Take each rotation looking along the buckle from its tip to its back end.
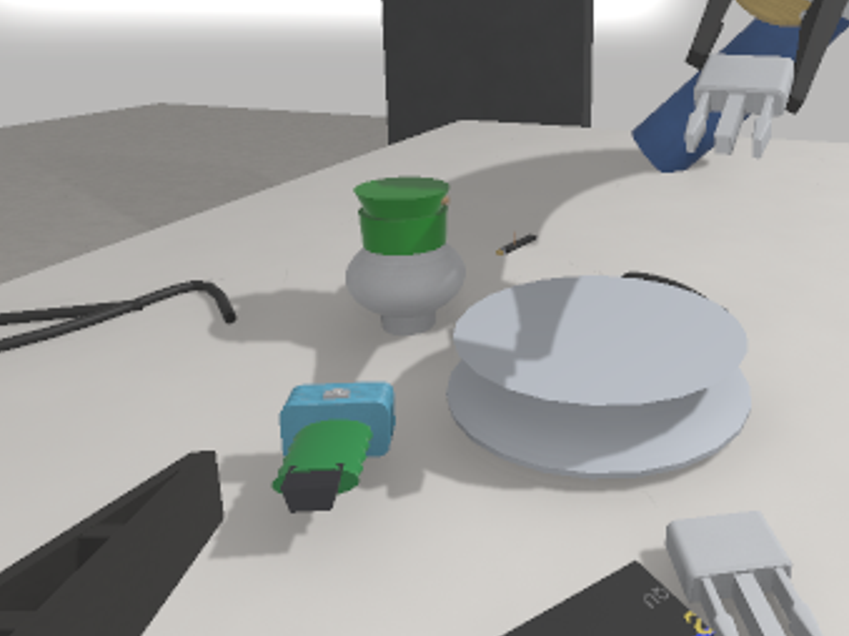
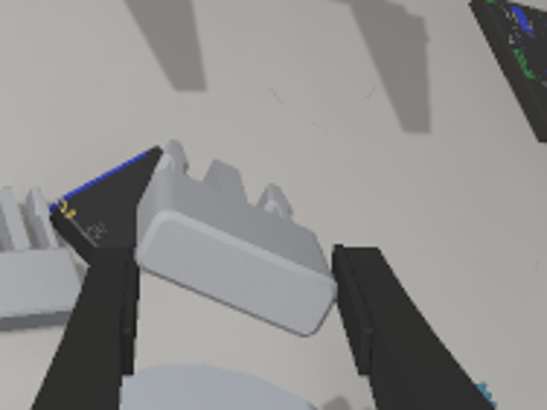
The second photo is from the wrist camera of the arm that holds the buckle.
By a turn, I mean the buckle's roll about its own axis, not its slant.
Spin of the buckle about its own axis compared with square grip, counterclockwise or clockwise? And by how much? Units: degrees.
counterclockwise, 25 degrees
